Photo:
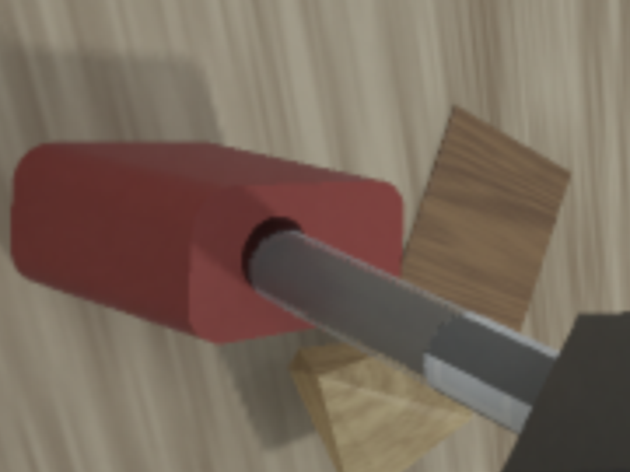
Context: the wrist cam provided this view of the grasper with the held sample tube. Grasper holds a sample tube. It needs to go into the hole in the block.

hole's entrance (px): x=275, y=255
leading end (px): x=281, y=264
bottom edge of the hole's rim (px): x=262, y=293
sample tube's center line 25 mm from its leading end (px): x=366, y=307
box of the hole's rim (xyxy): [241, 216, 307, 294]
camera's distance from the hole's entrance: 21.1 cm
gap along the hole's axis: 1.2 mm
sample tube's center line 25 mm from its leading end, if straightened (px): x=390, y=295
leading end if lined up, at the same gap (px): x=280, y=256
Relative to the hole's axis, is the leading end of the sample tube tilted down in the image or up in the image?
up
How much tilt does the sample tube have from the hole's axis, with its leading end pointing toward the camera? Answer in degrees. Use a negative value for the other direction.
-9
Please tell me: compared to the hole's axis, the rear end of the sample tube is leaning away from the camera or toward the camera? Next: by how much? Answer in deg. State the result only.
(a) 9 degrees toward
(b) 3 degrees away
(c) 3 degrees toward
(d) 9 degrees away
a
